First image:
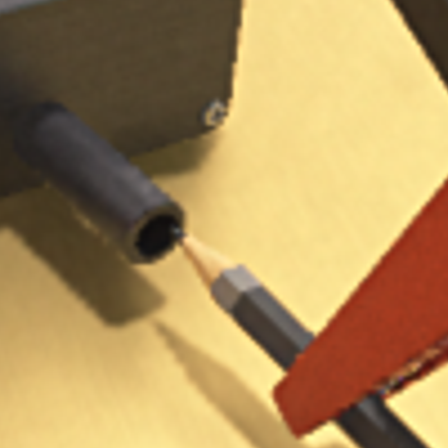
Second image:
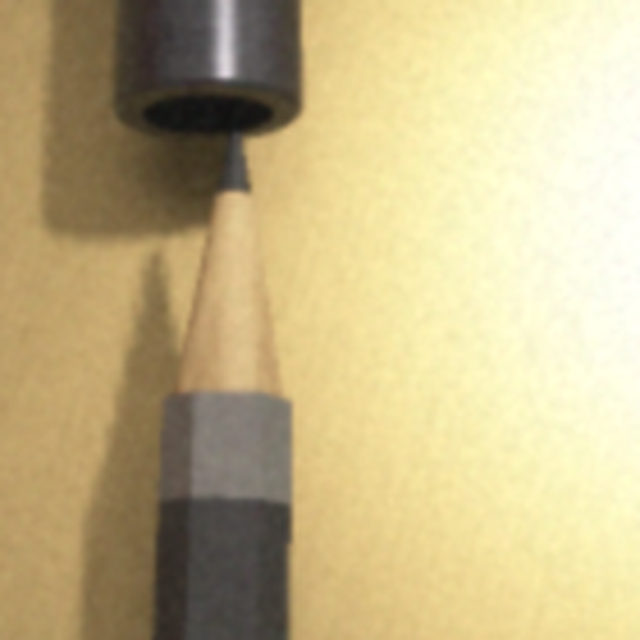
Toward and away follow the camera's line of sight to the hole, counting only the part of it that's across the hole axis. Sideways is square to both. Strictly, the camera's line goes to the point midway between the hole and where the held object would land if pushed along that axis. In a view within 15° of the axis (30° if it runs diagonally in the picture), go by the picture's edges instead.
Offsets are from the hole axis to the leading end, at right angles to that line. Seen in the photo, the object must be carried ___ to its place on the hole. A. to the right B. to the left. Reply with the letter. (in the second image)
B
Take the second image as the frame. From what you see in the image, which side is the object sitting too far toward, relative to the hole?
The right
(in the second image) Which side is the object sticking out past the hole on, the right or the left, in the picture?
right
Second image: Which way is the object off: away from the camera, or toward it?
toward
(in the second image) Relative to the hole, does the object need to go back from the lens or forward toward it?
Back from the lens, 2 mm.
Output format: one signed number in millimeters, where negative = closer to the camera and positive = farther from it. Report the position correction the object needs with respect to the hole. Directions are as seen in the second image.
2
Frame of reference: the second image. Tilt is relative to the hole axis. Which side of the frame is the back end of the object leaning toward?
Left
